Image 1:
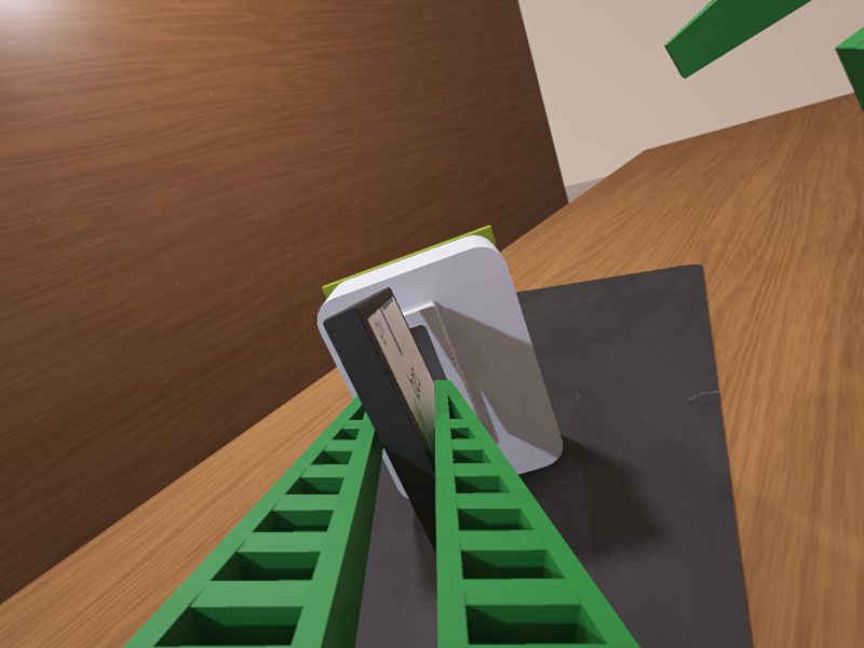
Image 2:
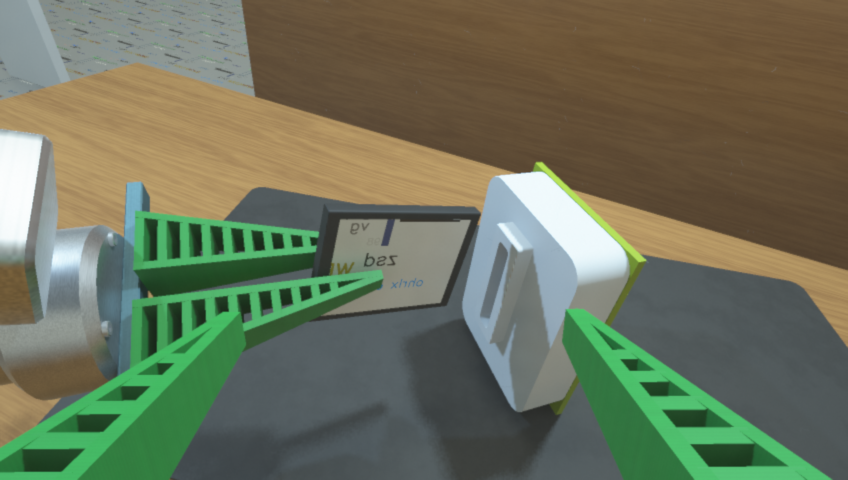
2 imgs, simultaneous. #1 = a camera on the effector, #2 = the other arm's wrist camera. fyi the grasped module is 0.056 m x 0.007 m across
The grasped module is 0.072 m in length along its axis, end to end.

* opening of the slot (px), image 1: [437, 386]
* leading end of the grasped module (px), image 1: [414, 360]
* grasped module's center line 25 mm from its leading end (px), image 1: [411, 379]
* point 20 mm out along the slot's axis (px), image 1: [438, 412]
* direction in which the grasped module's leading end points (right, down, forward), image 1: [-0.01, -0.11, 0.99]
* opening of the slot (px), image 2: [492, 287]
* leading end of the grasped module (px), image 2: [459, 258]
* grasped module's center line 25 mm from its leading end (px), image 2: [415, 261]
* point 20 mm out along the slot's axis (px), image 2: [459, 294]
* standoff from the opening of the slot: 24 mm
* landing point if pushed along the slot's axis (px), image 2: [502, 251]
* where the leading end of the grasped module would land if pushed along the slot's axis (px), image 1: [416, 335]
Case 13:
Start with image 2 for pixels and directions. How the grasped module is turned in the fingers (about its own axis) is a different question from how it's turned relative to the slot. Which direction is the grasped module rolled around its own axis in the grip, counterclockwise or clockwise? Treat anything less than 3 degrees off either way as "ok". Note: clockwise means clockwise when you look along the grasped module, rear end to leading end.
counterclockwise
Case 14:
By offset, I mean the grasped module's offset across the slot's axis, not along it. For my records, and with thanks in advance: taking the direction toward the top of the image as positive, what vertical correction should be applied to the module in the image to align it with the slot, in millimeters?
-18 mm
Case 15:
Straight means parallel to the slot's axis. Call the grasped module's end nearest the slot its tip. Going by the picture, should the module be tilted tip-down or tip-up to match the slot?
tip-up
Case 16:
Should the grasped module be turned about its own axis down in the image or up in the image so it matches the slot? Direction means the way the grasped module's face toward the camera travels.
down
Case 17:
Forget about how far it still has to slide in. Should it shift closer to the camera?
No
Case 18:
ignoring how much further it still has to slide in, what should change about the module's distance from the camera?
make it farther
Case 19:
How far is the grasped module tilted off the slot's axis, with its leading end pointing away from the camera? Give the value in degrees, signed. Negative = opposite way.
13
